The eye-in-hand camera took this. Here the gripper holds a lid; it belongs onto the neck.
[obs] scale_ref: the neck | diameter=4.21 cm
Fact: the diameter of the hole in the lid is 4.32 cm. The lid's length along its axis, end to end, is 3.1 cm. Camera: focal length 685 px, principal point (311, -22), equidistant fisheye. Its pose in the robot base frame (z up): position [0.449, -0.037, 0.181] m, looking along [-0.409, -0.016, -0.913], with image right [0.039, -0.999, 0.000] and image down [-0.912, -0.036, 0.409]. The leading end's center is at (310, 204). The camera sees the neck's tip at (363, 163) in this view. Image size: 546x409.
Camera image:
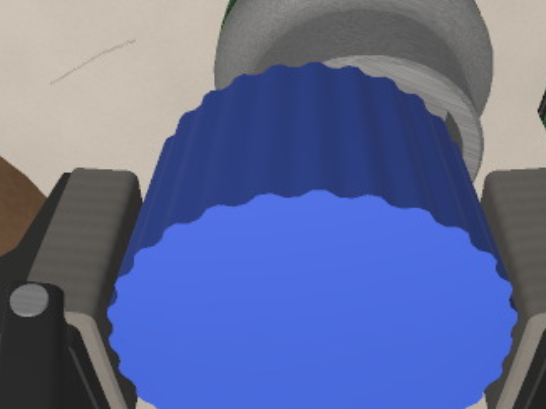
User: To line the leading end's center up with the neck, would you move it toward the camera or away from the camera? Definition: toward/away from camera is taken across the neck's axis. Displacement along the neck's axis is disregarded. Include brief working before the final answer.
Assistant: Leading end at (310, 204), neck at (363, 163)
Gap along the axis ≈ 11.9 mm
Pushed straight on, it lands at (310, 156)
Its miss has a component of 9.6 px toward the camera
Scale that way ≈ 4.53 px/mm
Offset = 9.6 / 4.53 = 2.1 mm
Answer: Away
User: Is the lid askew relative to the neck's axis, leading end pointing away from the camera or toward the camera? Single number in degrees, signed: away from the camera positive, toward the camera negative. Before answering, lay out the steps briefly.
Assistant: If it were straight, the lid would be seen about 43° from end-on
It's seen about 36° from end-on
Its tail end leans 43 - 36 = 7° toward the camera, so its leading end points away from the camera
Answer: 7
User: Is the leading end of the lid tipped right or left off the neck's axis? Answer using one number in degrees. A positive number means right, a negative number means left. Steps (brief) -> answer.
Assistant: Leading end at (310, 204)
30 mm back along its center line: (312, 347)
If it were straight, that would be at (310, 365)
The difference has a component of 4.0 px right
At about 8.35 px/mm, that's 4.0 / 8.35 = 0.5 mm
Its tail end leans asin(0.5 / 30) = 1° that way, so its leading end points left
Answer: -1
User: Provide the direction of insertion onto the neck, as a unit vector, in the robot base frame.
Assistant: [0.00, 0.00, -1.00]
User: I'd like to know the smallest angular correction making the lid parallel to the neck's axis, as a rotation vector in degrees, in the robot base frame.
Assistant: [0, -7, 0]
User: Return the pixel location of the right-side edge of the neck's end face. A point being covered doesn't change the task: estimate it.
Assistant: (479, 154)
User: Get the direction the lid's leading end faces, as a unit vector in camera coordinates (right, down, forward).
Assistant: [-0.01, -0.29, 0.96]
